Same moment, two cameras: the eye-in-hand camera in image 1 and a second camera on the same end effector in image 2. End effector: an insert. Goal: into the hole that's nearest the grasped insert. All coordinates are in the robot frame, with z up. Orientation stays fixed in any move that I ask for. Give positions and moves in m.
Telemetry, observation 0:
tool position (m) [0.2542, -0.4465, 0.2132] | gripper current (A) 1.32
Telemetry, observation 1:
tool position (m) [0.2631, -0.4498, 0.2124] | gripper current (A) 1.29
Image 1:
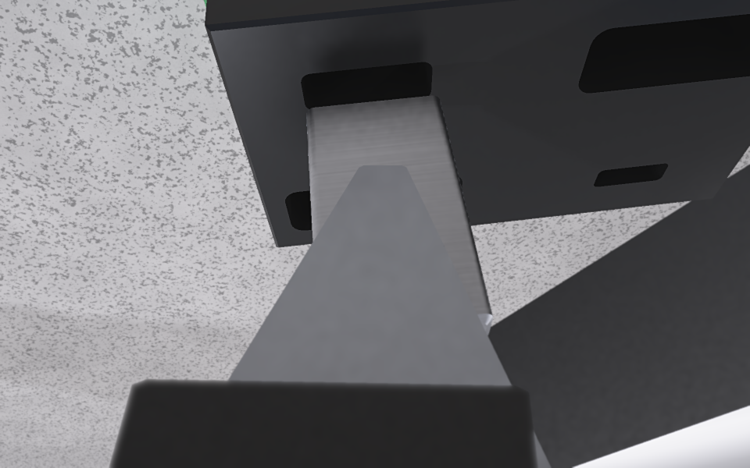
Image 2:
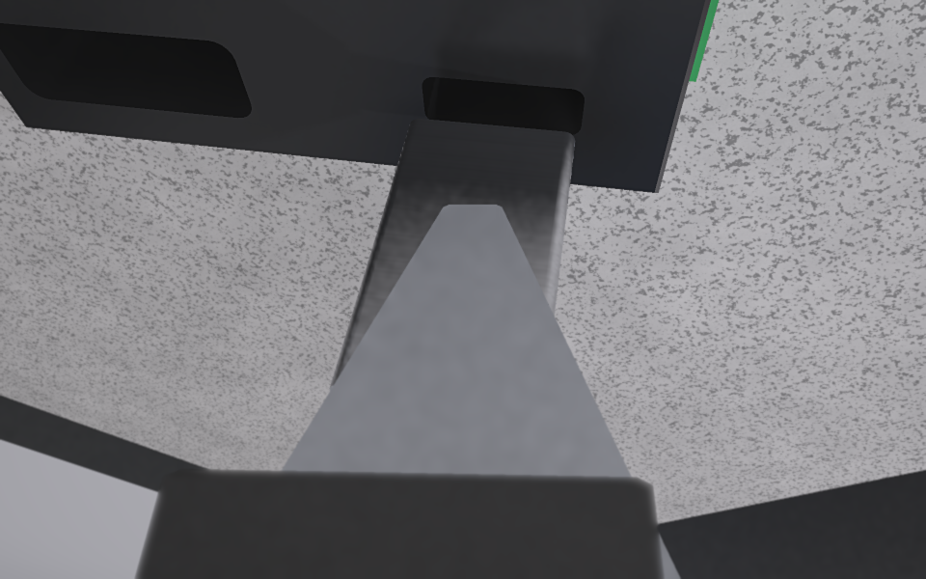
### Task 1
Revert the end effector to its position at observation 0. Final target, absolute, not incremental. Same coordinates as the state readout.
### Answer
[0.2542, -0.4465, 0.2132]
